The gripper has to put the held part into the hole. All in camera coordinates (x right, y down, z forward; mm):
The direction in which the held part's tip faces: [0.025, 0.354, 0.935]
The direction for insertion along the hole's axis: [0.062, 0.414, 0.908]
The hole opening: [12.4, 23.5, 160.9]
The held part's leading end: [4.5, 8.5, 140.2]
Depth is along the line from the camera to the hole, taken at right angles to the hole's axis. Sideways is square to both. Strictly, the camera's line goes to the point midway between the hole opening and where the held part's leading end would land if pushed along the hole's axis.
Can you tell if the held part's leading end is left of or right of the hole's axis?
Left
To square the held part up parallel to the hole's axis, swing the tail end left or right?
Left
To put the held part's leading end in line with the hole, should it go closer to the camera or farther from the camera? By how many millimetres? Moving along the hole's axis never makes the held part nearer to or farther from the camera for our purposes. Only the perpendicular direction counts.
5.1 mm closer
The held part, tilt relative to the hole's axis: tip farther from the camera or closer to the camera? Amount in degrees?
4 degrees farther
